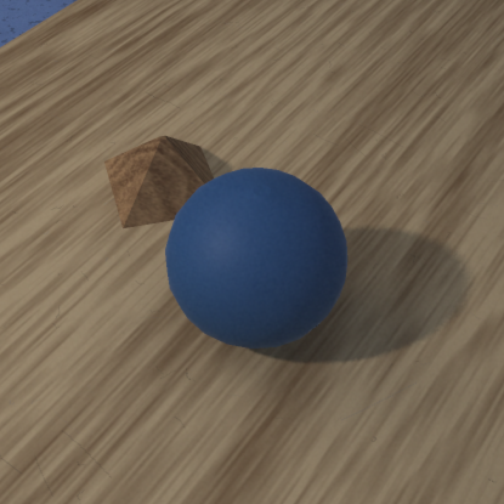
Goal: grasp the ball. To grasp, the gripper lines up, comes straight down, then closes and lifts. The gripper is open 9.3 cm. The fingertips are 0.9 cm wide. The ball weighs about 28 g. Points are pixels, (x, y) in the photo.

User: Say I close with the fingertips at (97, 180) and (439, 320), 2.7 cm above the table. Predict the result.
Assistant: It's held firmly, and lifts cleanly.
